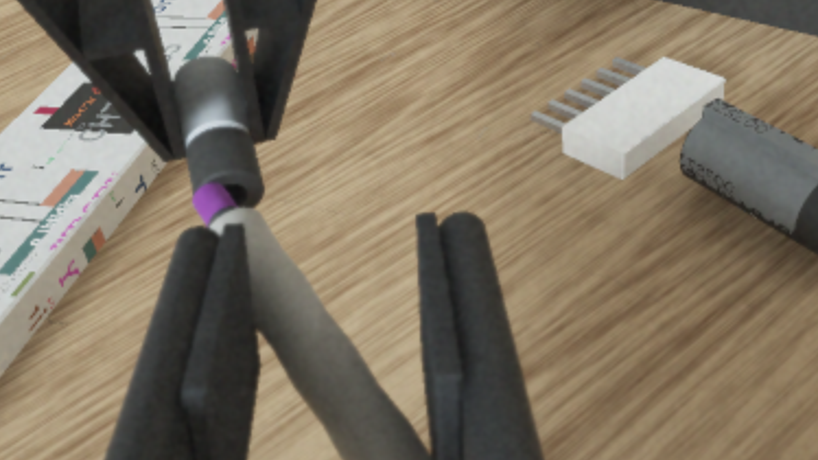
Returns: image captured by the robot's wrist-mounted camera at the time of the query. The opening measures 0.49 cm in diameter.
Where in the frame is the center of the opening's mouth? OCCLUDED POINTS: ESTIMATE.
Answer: (229, 196)
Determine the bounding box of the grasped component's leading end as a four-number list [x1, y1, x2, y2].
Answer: [192, 182, 224, 209]
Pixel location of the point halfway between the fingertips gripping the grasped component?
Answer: (335, 291)
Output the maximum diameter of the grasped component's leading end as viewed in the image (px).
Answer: 35
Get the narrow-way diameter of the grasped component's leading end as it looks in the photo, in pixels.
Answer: 23
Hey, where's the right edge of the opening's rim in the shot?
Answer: (248, 192)
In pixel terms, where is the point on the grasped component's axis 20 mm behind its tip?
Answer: (279, 300)
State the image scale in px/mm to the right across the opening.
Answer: 7.5
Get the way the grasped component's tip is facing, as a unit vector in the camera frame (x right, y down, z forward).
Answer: [-0.53, -0.65, 0.55]
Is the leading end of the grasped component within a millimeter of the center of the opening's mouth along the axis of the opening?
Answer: yes
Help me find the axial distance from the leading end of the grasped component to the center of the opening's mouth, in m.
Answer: 0.001
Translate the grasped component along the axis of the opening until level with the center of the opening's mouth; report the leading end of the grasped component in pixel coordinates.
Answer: (207, 191)
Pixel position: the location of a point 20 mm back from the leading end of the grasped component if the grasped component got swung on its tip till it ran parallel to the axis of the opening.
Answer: (231, 319)
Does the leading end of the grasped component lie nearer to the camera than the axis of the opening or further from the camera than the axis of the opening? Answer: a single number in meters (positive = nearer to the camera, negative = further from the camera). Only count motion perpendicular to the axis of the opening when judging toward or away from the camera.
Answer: 0.002
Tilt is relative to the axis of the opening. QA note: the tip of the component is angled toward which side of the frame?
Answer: Left
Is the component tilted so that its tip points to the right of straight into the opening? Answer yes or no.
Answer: no
